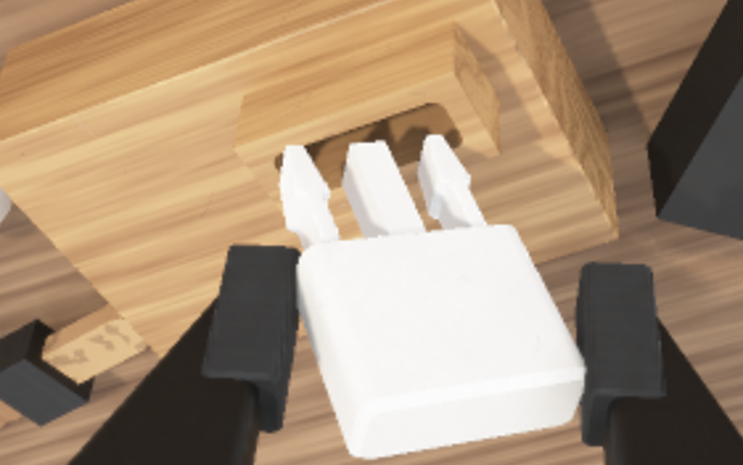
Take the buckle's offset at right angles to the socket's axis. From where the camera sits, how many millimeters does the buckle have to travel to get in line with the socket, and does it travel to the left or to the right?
0.6 mm, to the right

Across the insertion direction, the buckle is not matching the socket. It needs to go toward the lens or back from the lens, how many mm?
Back from the lens, 1.7 mm.

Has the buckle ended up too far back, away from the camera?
No

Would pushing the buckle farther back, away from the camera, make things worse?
No

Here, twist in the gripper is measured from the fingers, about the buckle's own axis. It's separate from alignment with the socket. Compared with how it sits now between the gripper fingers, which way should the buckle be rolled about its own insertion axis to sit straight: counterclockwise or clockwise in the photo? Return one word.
counterclockwise

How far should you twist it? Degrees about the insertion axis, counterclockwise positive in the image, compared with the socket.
+36

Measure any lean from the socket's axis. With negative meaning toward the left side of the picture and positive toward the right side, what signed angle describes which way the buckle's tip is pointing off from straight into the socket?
-20°

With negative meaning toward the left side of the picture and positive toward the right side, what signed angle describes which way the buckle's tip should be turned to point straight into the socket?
+20°

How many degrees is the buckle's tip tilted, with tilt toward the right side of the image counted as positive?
-20°
